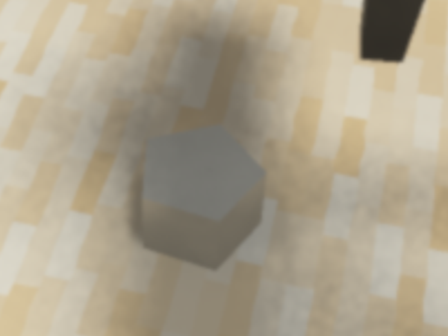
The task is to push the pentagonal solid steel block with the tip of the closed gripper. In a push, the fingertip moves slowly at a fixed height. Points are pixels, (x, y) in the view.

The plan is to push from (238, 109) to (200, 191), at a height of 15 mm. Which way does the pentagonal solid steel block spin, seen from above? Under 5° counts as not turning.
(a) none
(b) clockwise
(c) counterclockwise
a

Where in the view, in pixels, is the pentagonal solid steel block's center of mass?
(197, 195)

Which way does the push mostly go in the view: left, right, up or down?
down
